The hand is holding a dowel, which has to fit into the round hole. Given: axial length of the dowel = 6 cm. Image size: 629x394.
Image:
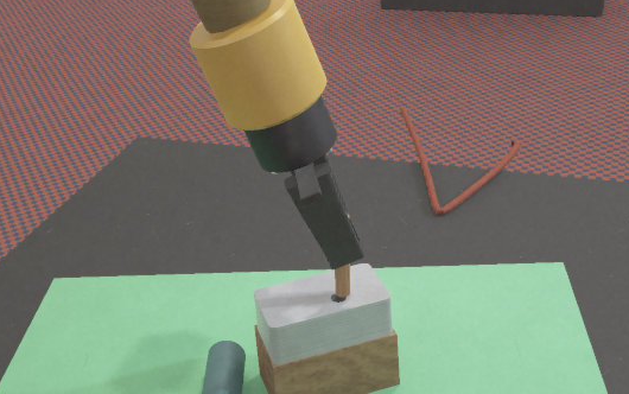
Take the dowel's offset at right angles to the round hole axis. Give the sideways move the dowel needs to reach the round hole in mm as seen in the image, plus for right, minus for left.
-3.0 mm
